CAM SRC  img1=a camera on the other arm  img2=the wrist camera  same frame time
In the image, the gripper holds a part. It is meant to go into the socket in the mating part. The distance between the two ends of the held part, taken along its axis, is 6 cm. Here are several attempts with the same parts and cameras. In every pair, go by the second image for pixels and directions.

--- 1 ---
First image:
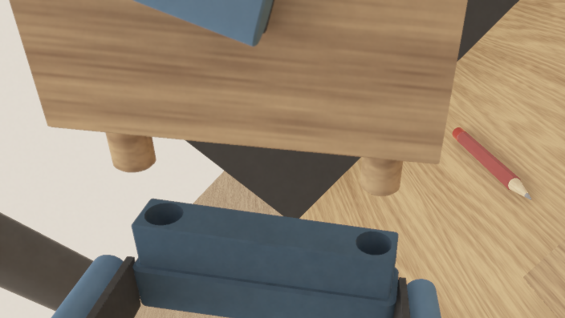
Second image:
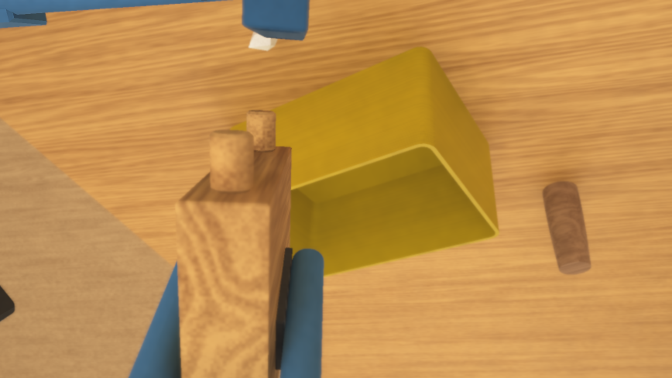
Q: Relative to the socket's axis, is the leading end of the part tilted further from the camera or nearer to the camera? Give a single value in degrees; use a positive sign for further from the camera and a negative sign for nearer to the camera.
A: +1

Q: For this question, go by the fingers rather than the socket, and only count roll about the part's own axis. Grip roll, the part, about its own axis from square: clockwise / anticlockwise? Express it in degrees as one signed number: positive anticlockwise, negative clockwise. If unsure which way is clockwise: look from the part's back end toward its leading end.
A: 0
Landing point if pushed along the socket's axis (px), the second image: [251, 33]
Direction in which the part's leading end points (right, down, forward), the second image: [0.05, -0.97, -0.25]

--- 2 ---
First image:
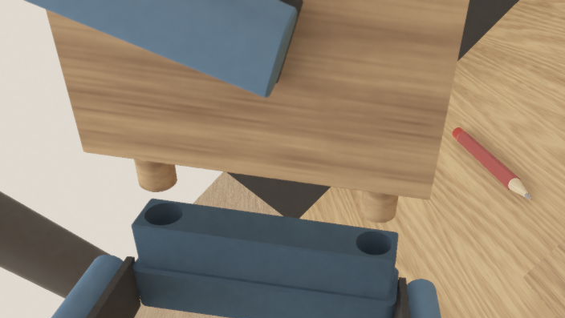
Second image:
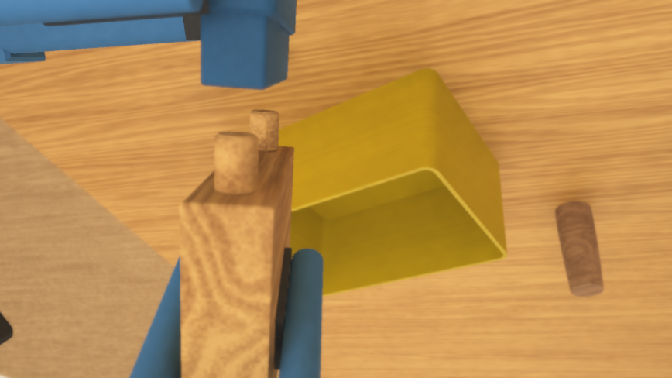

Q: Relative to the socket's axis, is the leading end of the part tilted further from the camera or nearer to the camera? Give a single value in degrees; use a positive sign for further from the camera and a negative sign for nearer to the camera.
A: 0

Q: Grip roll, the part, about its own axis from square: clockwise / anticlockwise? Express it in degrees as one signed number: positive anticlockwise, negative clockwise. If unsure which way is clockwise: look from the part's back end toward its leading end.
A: 0
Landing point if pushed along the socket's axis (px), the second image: [254, 81]
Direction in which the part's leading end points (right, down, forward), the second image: [0.08, -0.96, -0.26]

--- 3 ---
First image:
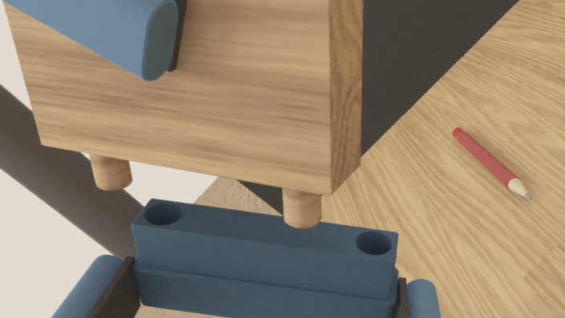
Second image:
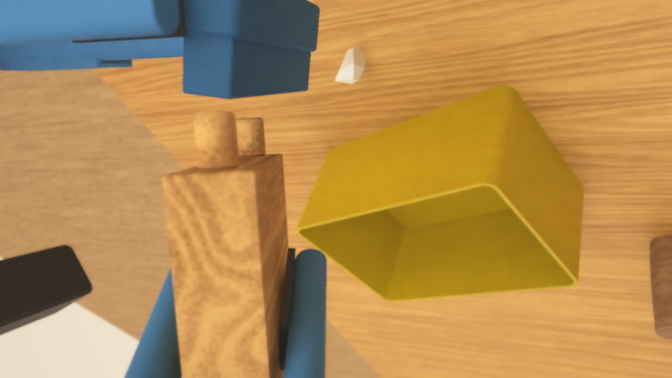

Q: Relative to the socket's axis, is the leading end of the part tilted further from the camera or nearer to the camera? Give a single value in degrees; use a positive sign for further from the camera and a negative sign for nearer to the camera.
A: +8

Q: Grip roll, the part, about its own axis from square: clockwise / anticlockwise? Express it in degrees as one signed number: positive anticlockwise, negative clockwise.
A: 0
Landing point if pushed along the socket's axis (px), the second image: [236, 94]
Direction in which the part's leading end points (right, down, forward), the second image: [-0.05, -0.99, -0.15]
